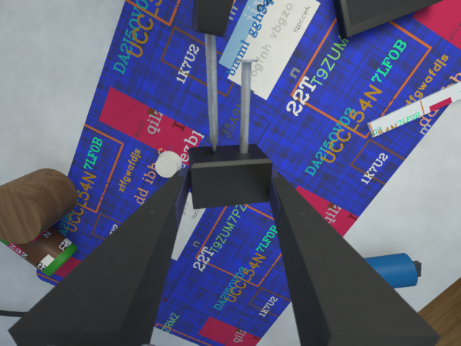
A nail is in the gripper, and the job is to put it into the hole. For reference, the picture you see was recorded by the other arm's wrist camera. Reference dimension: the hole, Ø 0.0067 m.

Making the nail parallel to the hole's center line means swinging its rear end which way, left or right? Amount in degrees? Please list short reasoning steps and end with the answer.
Tip at (214, 151)
50 mm back along its center line: (211, 59)
If it were straight, that would be at (212, 58)
The difference has a component of 1.6 px left
At about 2.0 px/mm, that's 1.6 / 2.0 = 0.8 mm
Its rear end leans asin(0.8 / 50) = 1° that way, so its tip points right
Answer: right, 1°

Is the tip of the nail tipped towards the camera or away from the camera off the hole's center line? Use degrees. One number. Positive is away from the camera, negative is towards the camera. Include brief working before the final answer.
If it were straight, the nail would be seen about 70° from end-on
It's seen about 63° from end-on
Its rear end leans 70 - 63 = 7° towards the camera, so its tip points away from the camera
Answer: 7

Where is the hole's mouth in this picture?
(208, 153)

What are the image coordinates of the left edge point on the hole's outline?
(202, 153)

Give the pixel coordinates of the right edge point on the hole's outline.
(214, 153)

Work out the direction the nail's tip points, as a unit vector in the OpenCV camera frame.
[0.00, 0.85, 0.53]

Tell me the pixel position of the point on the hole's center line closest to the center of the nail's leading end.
(208, 151)

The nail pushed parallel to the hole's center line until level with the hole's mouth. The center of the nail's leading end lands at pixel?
(214, 153)
